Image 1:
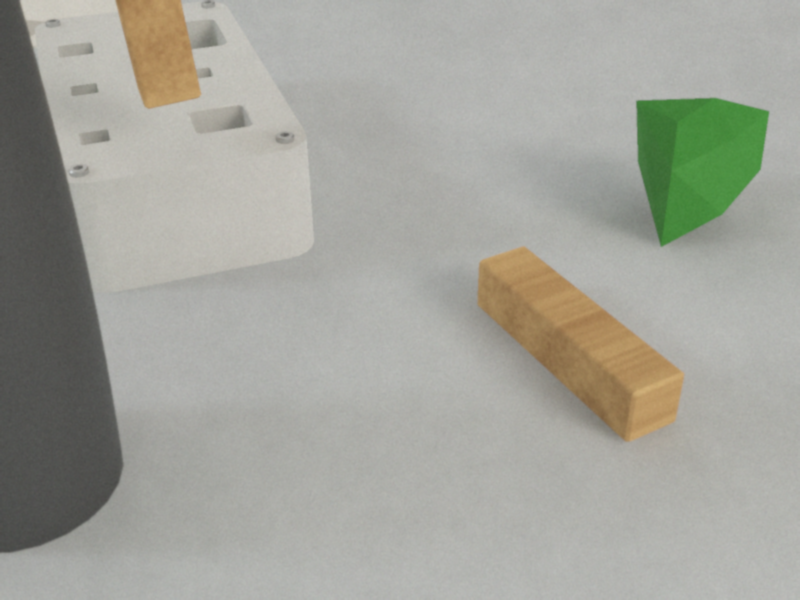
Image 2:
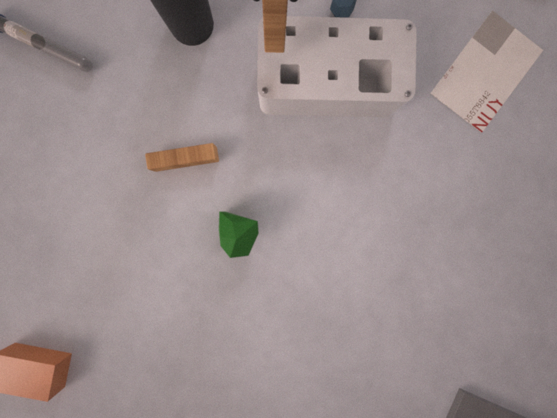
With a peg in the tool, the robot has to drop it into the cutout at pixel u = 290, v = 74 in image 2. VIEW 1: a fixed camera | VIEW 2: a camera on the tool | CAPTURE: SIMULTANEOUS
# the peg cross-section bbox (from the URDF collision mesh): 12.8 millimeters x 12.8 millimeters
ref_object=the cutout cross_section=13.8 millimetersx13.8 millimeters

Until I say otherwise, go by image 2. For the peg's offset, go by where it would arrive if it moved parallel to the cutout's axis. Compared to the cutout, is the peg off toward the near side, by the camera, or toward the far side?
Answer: Toward the far side, 11.6 mm.
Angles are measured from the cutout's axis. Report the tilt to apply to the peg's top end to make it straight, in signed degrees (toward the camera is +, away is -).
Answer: +4°
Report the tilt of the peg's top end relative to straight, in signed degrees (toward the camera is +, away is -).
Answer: -4°
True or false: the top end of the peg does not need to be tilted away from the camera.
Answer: True
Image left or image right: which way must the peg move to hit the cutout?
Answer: Image right
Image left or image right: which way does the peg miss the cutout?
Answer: Image left
